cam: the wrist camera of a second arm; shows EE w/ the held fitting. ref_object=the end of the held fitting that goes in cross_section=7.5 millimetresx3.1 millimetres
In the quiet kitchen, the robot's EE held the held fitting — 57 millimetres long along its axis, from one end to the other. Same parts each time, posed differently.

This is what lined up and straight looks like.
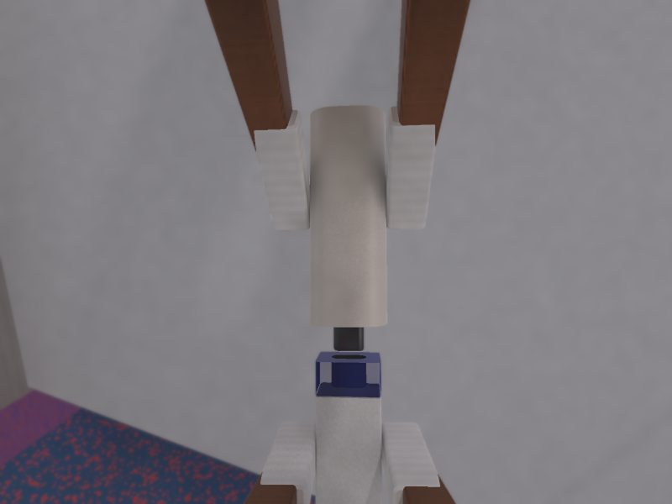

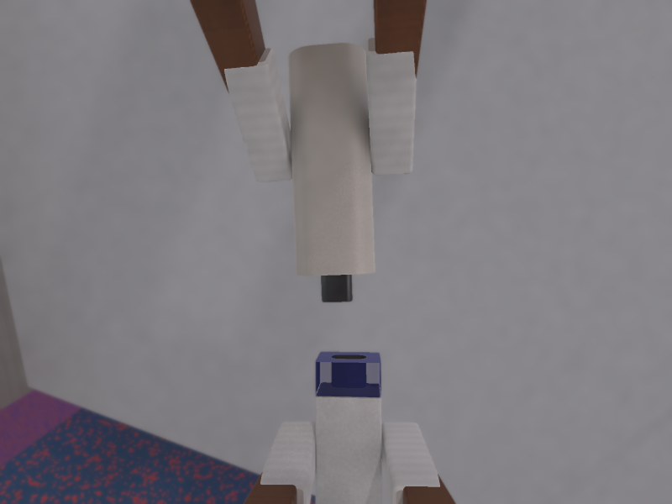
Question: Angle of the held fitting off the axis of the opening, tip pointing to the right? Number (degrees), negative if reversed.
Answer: 2

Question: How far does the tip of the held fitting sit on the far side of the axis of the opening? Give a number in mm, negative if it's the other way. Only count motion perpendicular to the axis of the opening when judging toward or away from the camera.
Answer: -2.6

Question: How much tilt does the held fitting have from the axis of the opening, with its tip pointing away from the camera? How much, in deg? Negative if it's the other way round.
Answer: 2

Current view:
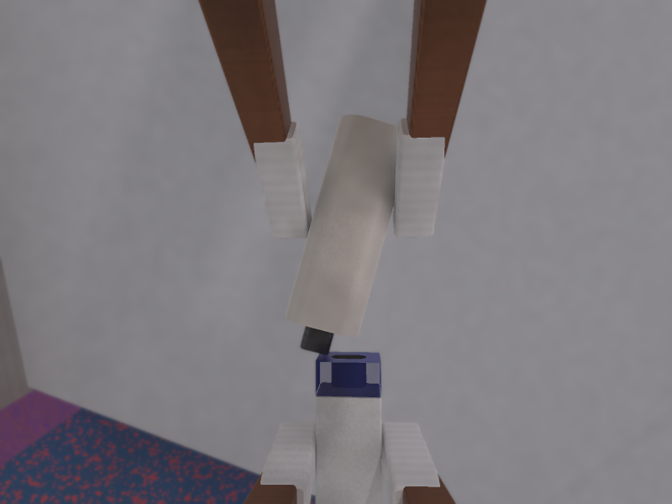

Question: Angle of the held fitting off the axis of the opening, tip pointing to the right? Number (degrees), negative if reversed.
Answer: -16

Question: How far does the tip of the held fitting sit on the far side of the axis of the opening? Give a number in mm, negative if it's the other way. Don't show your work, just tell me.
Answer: 1.9

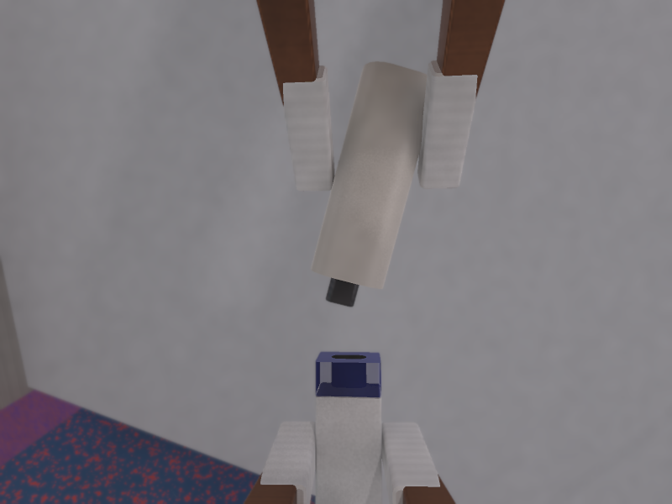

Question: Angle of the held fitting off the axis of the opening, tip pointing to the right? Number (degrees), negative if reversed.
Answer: -15

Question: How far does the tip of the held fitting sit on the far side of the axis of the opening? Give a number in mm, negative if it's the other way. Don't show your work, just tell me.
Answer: 3.3

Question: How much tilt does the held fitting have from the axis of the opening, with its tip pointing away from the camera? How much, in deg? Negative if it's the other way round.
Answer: 5

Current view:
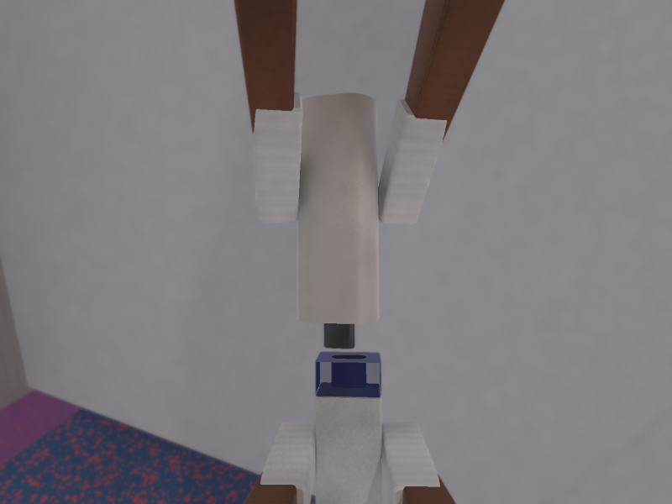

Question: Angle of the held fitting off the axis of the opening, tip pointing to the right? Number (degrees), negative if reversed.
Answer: 0

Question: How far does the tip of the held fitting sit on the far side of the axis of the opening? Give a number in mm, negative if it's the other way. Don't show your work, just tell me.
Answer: -3.2

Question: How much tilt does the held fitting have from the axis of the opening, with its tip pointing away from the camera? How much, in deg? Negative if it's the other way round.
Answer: 0

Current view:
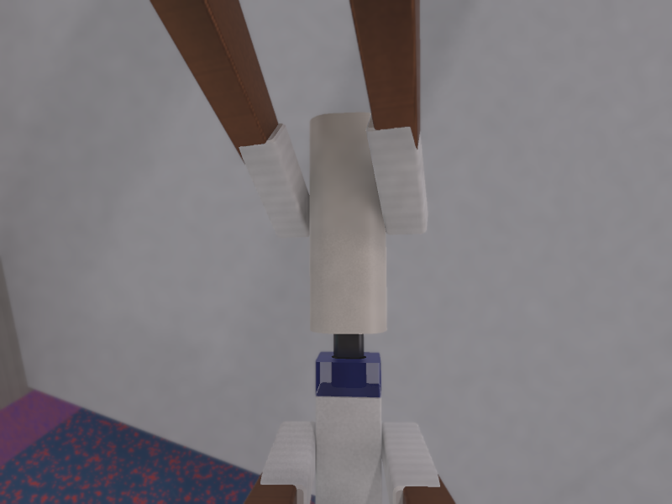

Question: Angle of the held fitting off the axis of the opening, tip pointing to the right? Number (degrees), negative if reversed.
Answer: 0

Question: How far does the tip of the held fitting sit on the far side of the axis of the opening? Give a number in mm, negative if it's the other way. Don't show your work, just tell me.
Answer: 0.1

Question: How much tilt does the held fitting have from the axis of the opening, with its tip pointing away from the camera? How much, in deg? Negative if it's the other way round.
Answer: 0

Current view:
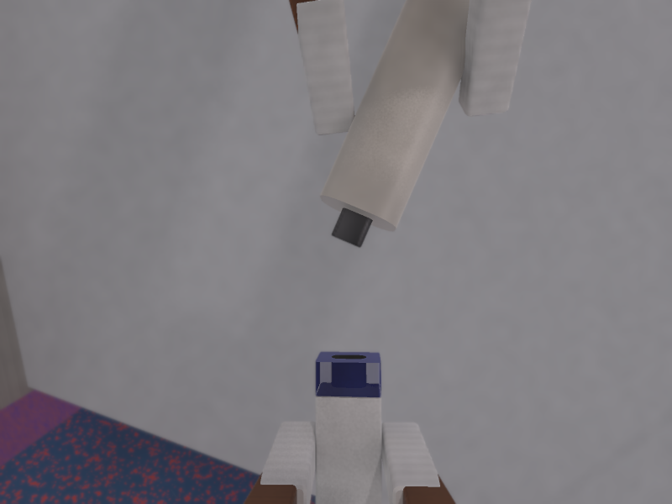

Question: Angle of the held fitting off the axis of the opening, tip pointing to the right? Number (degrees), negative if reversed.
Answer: -24

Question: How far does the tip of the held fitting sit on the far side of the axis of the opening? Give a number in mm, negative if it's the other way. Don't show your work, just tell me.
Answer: -7.4

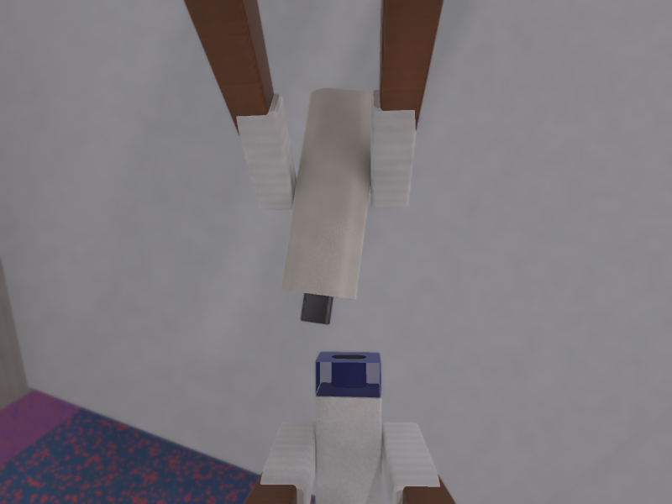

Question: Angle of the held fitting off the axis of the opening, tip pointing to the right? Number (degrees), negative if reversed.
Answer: -8

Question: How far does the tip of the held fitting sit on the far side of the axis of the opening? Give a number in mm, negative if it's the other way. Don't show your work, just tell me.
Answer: 0.7

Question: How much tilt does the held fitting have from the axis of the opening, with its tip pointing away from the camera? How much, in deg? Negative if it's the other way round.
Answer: -5
